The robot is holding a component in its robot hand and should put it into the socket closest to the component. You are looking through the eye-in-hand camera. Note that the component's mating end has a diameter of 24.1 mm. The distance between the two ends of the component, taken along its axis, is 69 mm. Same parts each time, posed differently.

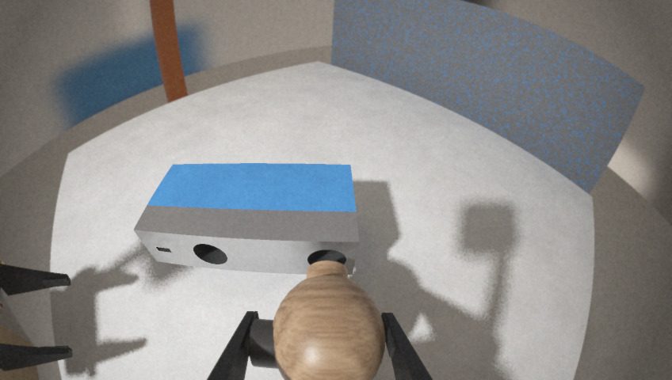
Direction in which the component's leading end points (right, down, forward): [-0.03, -0.69, 0.73]
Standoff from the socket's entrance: 10.5 mm

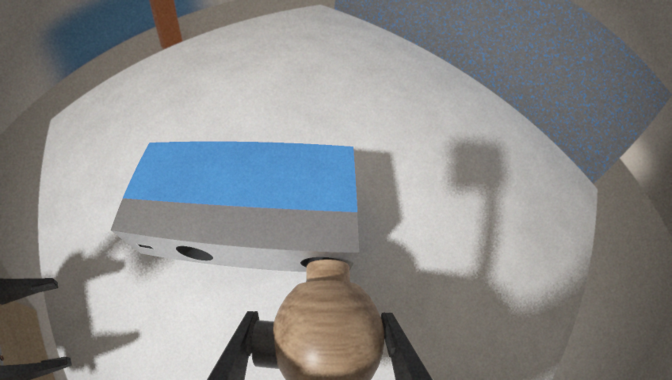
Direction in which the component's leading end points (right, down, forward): [-0.01, -0.84, 0.54]
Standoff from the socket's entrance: 1.7 mm

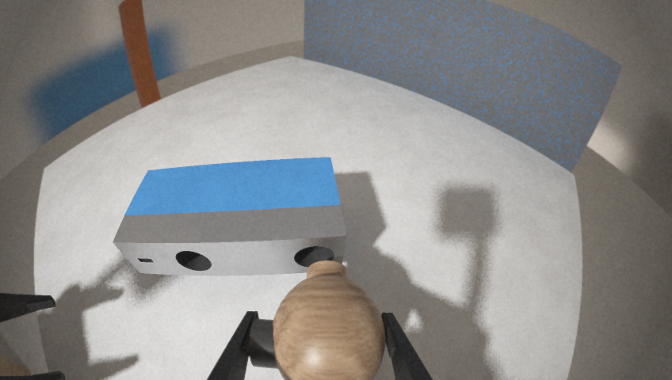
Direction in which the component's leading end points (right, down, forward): [-0.03, -0.69, 0.73]
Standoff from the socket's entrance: 9.6 mm

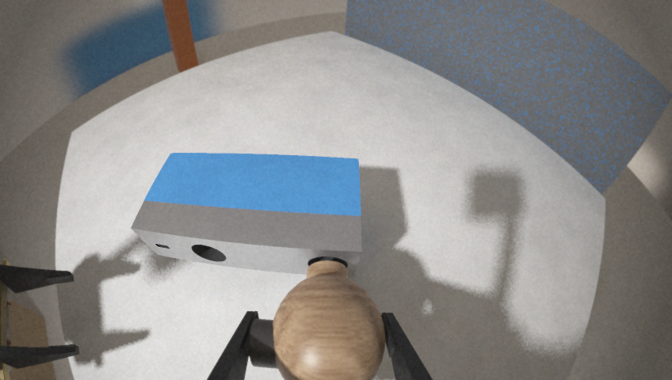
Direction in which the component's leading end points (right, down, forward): [-0.03, -0.69, 0.73]
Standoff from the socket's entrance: 5.0 mm

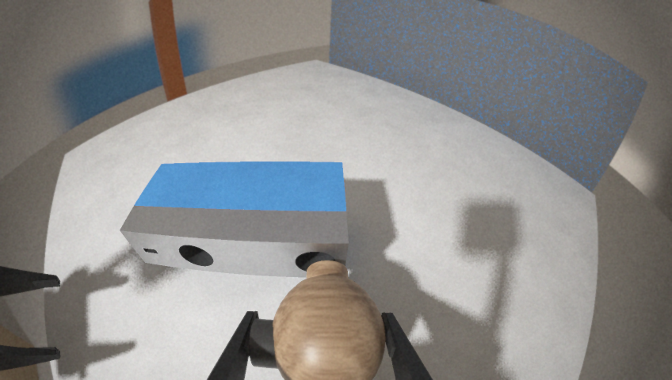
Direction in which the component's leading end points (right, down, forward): [-0.03, -0.69, 0.73]
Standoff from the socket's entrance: 4.8 mm

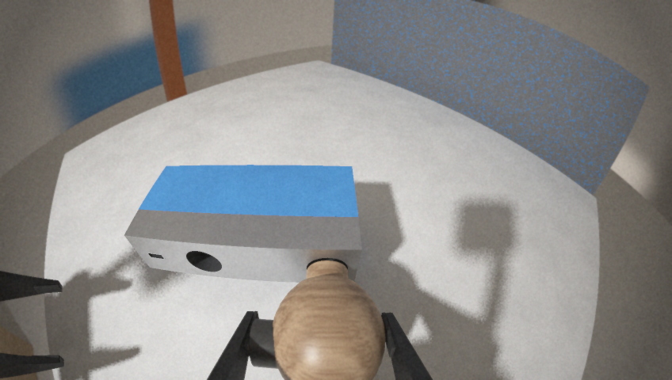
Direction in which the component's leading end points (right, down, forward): [-0.03, -0.69, 0.73]
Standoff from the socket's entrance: 1.3 mm

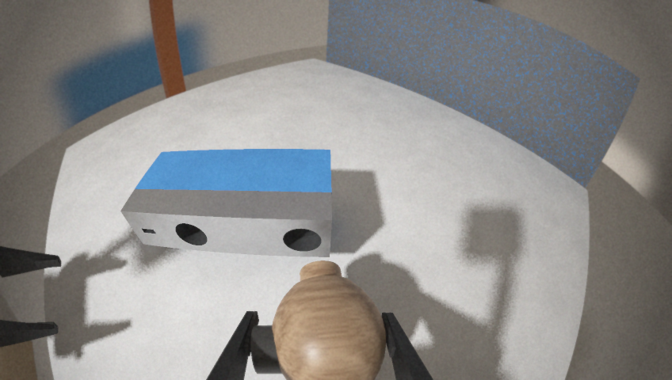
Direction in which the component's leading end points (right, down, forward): [-0.13, -0.69, 0.71]
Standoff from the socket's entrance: 20.8 mm

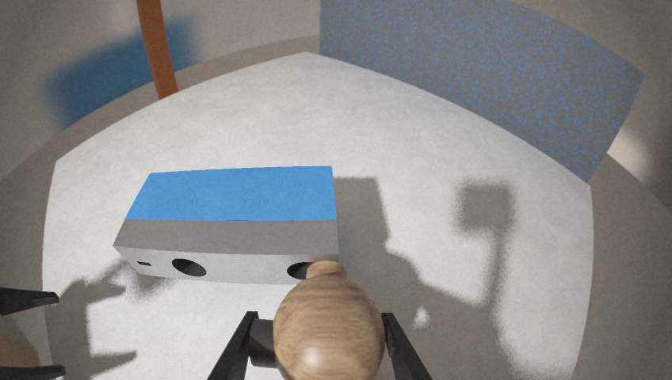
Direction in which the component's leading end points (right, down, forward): [-0.03, -0.69, 0.73]
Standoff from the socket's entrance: 0.8 mm
